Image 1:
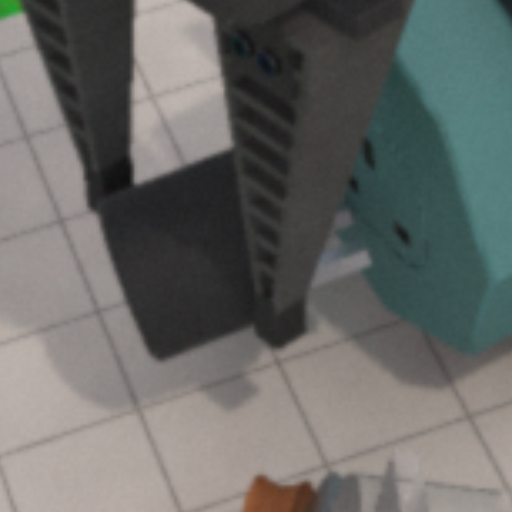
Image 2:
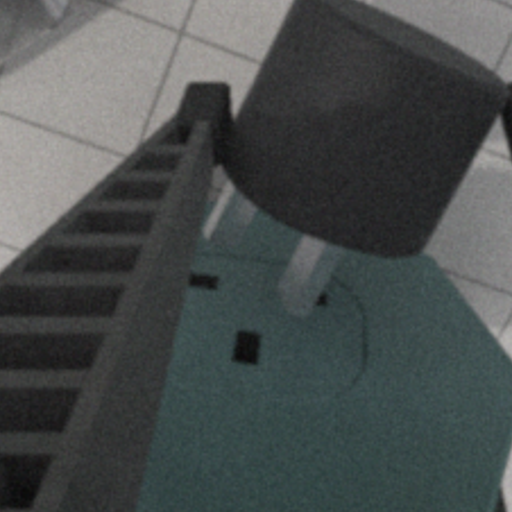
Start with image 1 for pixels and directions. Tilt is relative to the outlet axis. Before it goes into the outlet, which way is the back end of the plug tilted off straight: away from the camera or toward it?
The back end is tilted 18° away from the camera.
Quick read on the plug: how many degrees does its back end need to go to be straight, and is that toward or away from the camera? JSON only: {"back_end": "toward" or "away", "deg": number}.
{"back_end": "toward", "deg": 18}
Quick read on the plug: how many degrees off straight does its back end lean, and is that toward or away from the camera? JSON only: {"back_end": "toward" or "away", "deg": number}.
{"back_end": "away", "deg": 18}
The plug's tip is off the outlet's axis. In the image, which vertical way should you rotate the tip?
Up
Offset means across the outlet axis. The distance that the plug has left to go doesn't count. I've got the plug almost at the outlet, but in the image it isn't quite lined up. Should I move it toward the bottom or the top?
top
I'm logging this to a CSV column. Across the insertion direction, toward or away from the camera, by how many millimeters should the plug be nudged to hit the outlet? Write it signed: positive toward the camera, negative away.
7.4
